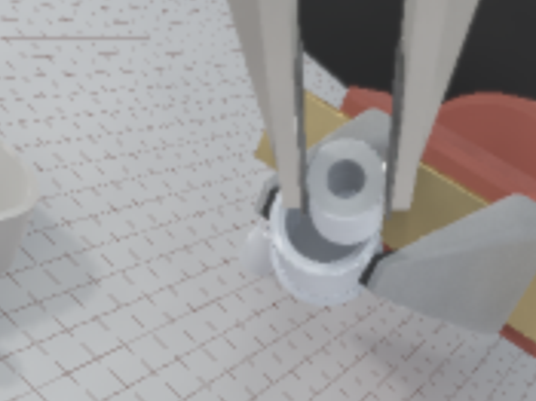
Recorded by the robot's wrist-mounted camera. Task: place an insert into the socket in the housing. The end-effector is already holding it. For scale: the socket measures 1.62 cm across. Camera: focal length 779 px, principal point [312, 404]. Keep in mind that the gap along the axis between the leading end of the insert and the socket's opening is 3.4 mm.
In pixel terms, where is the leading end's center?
[347, 208]
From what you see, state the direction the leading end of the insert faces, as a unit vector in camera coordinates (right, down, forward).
[0.06, 0.05, 1.00]
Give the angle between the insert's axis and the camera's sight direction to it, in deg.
17 degrees
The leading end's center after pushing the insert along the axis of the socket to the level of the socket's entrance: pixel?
[347, 213]
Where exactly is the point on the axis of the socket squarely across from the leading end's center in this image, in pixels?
[325, 215]
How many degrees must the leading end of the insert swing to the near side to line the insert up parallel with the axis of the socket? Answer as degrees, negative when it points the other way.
1
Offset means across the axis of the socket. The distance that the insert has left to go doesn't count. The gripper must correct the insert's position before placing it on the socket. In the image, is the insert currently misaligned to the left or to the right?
To the right
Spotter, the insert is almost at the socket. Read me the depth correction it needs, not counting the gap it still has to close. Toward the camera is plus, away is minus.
+1.4 mm
